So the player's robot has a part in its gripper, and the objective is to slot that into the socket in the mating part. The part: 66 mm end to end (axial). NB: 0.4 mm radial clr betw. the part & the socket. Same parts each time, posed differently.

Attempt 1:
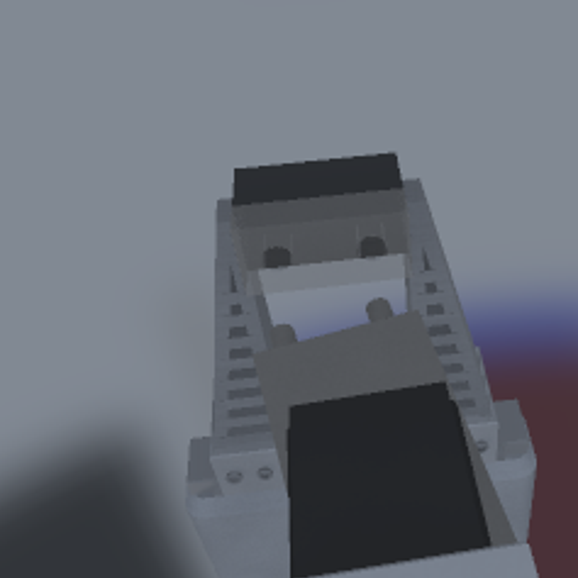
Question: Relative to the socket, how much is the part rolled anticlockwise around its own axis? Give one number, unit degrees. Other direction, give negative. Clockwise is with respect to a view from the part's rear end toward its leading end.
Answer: 2
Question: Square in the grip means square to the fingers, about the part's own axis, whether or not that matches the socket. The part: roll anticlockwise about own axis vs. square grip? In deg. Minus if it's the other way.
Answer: 1
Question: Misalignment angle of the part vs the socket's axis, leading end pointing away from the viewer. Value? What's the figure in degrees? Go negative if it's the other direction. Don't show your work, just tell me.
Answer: -9

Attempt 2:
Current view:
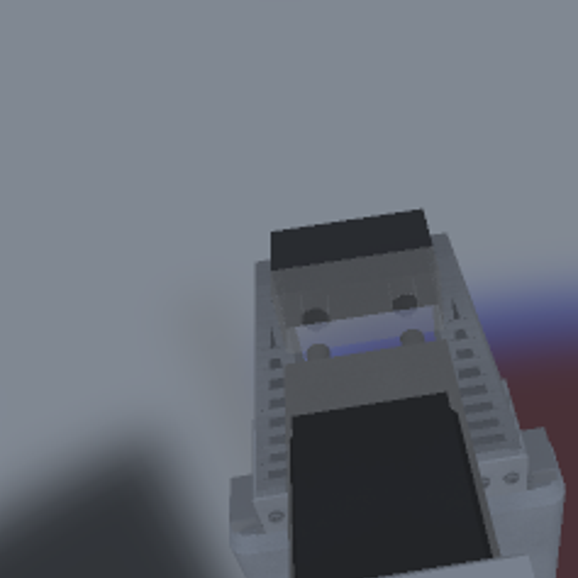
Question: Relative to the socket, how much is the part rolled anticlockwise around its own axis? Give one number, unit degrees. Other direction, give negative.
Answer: 0
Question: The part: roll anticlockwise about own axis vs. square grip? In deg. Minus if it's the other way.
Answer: 0
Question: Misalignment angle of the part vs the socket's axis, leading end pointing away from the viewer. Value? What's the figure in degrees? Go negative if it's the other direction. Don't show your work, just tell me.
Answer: 0

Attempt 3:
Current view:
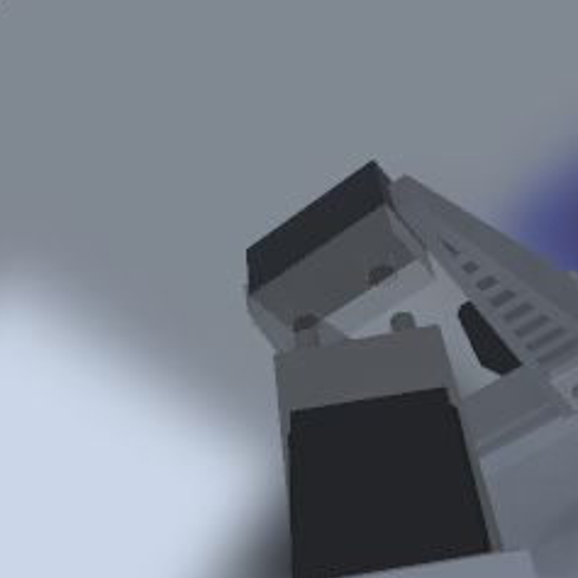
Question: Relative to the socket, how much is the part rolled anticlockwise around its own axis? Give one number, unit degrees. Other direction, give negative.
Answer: -29
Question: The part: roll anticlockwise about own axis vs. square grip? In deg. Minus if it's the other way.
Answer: 0
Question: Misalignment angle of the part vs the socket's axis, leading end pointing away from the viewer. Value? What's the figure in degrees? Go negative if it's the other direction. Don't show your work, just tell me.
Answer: 0

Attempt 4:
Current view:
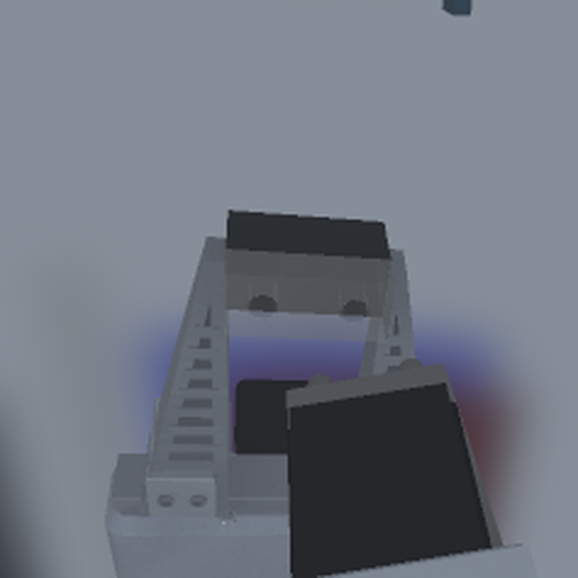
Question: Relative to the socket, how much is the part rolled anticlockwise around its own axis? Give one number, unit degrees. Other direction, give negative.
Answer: 14
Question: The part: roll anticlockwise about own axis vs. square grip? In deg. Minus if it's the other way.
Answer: 0
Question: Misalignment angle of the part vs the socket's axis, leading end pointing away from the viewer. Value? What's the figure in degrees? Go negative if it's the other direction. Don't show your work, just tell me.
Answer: 9

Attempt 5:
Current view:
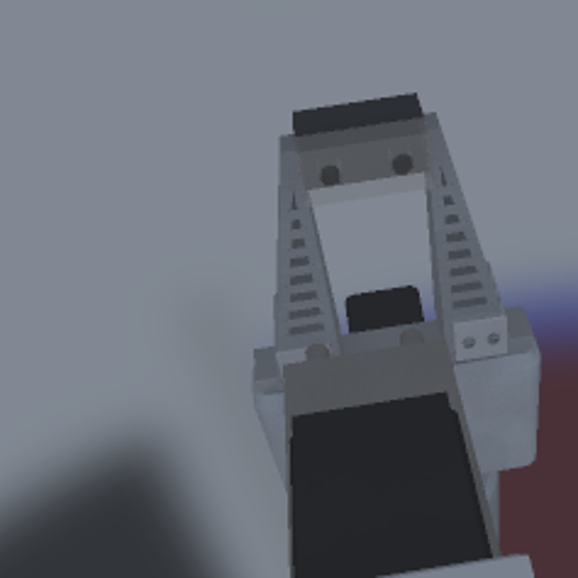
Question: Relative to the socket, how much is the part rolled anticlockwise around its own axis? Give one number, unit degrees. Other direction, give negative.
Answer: 0
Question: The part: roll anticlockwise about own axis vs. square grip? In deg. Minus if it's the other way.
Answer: 0
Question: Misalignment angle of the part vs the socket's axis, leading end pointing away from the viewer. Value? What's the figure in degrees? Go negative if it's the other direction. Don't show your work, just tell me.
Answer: 0

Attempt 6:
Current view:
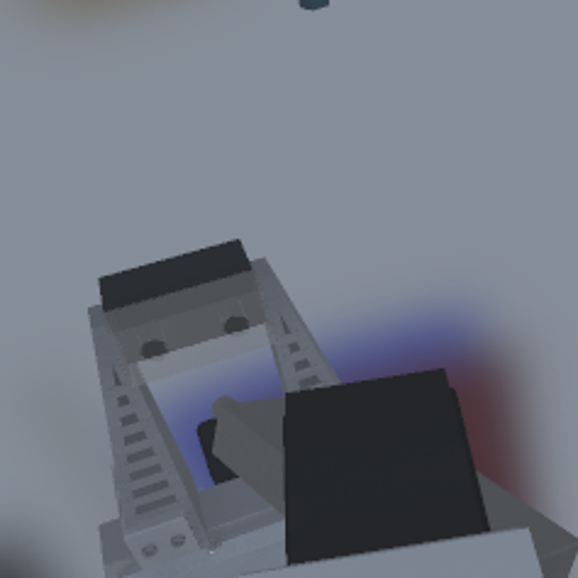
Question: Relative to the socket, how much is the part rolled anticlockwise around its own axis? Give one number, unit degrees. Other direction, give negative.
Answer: -29
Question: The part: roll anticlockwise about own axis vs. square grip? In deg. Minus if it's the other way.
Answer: -30
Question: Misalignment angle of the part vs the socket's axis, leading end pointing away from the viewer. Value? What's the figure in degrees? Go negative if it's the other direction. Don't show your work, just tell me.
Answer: 3

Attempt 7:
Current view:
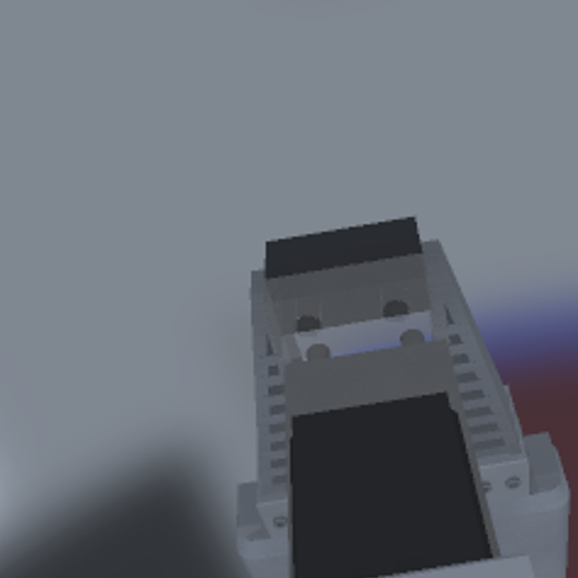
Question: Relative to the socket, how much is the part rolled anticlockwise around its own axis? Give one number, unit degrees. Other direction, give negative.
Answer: -2
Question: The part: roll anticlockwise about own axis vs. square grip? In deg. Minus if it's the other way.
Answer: 0
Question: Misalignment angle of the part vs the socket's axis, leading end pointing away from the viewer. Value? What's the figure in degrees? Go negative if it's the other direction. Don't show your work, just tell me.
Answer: -1

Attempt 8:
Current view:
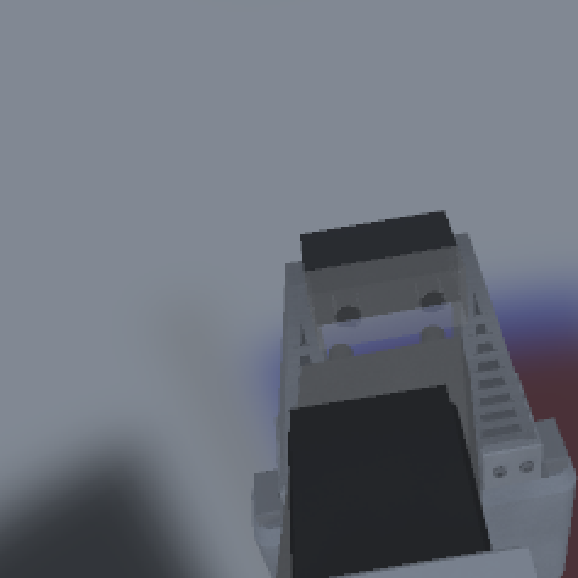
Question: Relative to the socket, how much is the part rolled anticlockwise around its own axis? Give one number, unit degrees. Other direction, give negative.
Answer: 8
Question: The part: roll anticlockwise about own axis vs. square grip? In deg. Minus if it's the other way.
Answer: 8
